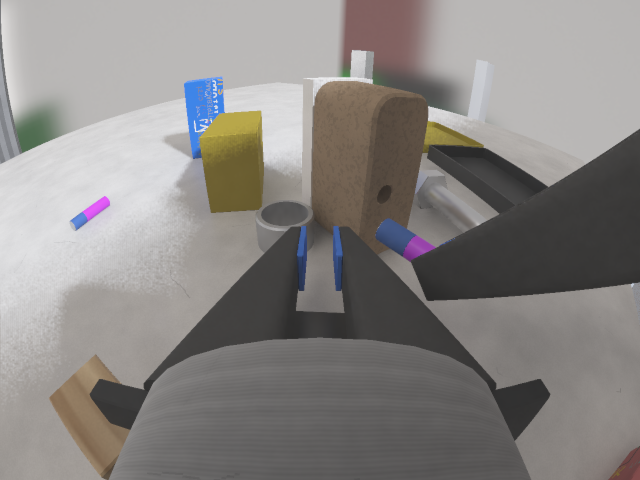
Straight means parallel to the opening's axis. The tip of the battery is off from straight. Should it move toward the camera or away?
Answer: away
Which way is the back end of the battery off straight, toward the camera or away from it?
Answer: Away from the camera, by 10°.
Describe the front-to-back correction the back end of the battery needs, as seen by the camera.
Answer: Leaning toward the camera
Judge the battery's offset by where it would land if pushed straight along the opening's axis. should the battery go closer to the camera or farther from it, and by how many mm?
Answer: farther from the camera, 23 mm
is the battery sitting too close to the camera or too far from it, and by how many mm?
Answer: too close to the camera, 23 mm
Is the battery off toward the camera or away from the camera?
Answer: toward the camera
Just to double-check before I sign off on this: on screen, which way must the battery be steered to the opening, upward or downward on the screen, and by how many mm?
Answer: Upward, 14 mm
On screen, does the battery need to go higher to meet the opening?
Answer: Yes
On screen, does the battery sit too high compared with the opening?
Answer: No
